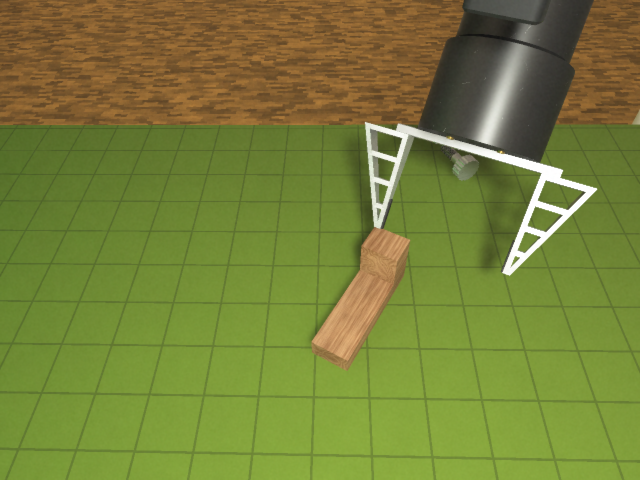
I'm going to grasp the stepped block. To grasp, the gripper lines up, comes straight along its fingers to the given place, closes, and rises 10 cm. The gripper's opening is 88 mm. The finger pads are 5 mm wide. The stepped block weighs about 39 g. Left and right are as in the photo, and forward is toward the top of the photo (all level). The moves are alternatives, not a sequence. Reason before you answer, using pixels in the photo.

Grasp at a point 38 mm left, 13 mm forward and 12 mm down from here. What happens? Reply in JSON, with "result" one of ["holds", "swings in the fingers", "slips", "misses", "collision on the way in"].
Open fingertips: (331, 227) and (439, 267)
Their height above the table: 42 mm
Way in: clear.
The fingers overlap it by 6 mm from their tips.
Width at the pads: 29 mm
Once gripped, the pads press on it head-on.
Weight: about 39 g
Center of mass: (368, 290)
The pads can hold that.
Answer: {"result": "holds"}

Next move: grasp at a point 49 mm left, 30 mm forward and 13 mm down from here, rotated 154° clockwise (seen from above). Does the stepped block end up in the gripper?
Open fingertips: (310, 230) and (423, 231)
Their height above the table: 42 mm
Way in: clear.
The fingers overlap it by 7 mm from their tips.
They meet a corner or a slope.
That's too steep for friction to hold.
Answer: No

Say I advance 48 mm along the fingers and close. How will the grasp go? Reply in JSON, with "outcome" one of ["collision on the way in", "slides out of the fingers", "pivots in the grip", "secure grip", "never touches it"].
Open fingertips: (363, 288) and (476, 333)
Their height above the table: 18 mm
Way in: a finger hits the stepped block at (373, 240).
Answer: {"outcome": "collision on the way in"}
